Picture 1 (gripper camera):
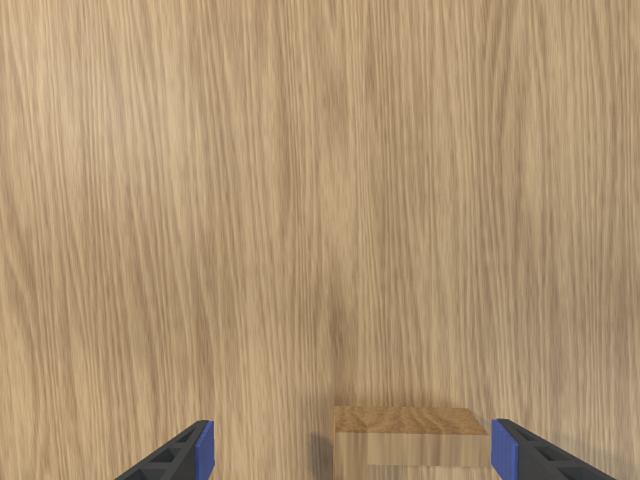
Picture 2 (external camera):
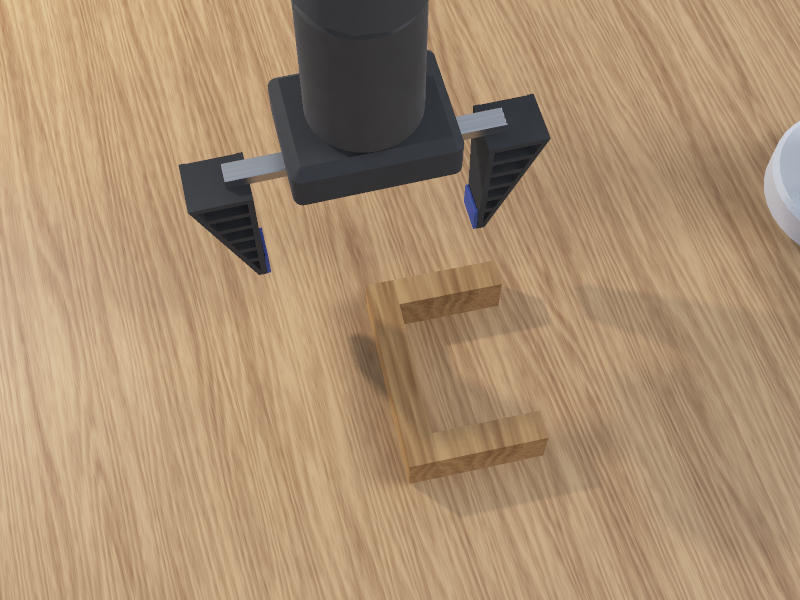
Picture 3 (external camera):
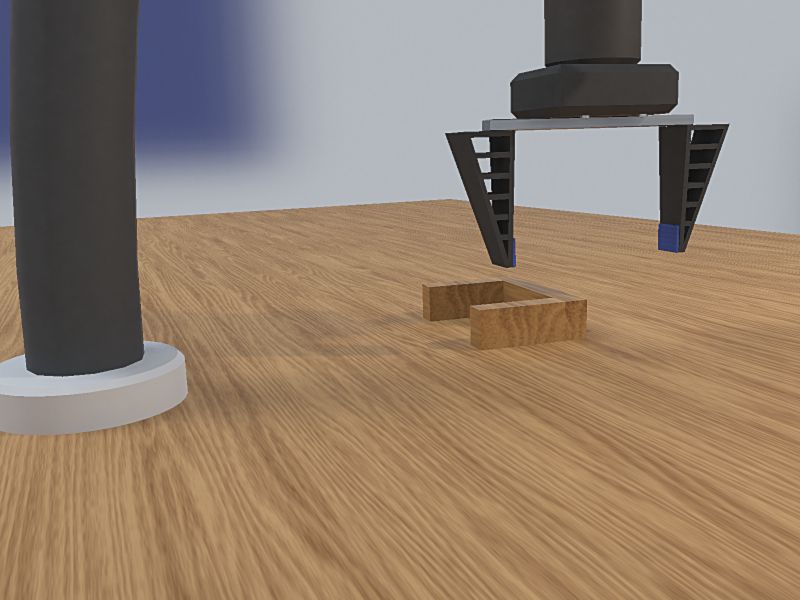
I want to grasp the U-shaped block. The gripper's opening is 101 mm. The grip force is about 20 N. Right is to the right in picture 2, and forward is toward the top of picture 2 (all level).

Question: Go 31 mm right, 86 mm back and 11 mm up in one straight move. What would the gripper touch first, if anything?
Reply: Nothing
